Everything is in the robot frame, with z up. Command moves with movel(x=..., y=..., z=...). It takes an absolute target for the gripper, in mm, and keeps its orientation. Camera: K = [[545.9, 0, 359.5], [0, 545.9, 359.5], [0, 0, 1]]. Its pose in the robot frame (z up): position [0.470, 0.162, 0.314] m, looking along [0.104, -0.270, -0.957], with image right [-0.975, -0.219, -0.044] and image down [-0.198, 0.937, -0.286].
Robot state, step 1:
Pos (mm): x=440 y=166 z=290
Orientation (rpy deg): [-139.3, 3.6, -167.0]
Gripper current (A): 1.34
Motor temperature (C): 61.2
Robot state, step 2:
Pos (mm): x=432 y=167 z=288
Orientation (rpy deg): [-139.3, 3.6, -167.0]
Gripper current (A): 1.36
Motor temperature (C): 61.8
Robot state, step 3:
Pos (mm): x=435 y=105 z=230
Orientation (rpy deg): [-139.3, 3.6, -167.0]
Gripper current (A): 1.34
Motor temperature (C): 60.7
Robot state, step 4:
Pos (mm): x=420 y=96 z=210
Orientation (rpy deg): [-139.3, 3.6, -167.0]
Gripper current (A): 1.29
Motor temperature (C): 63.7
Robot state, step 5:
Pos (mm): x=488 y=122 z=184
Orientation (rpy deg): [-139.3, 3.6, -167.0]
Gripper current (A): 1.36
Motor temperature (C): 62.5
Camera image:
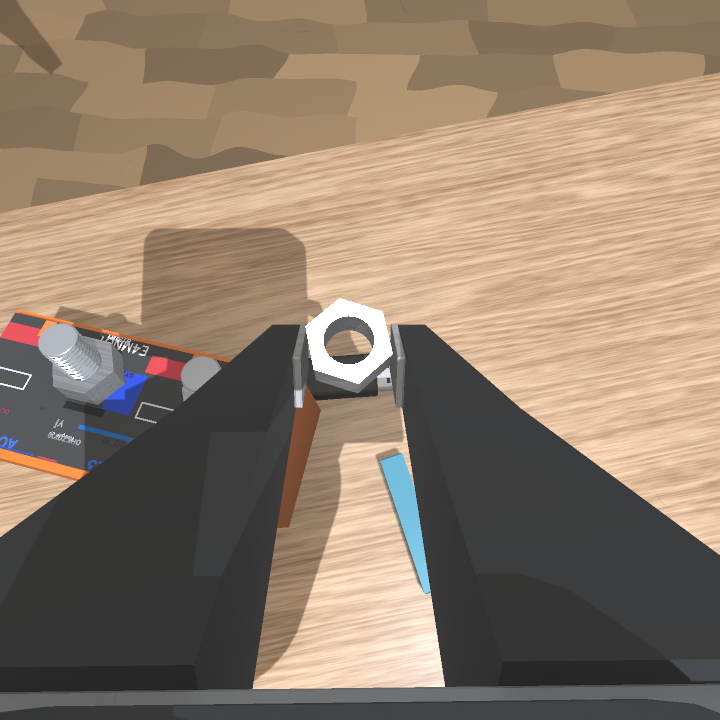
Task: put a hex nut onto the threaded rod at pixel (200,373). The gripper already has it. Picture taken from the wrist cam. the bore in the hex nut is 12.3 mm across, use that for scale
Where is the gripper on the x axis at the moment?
488 mm
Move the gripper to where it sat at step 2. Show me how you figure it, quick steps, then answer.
Now at x=488 y=122 z=184
Move by x=-56 y=45 z=104
x: 488 - 56 = 432
y: 122 + 45 = 167
z: 184 + 104 = 288
Answer: movel(x=432, y=167, z=288)
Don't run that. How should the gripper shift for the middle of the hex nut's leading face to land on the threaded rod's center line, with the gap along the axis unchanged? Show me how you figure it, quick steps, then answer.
Now at x=488 y=122 z=184
Move by x=43 y=7 z=1
x: 488 + 43 = 531
y: 122 + 7 = 129
z: 184 + 1 = 185
Answer: movel(x=531, y=129, z=185)
